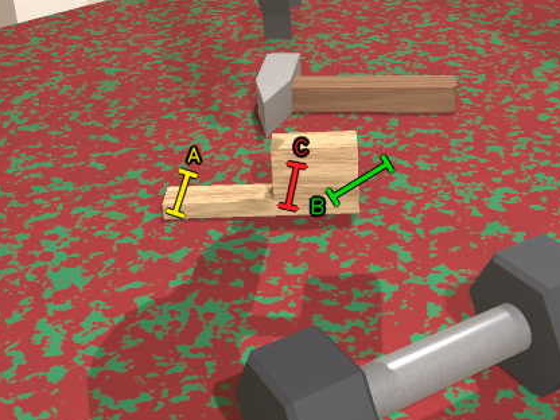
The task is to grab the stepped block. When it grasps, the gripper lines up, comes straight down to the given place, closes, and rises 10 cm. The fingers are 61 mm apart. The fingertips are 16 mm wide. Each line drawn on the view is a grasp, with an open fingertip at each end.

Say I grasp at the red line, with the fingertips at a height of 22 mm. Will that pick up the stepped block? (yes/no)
yes
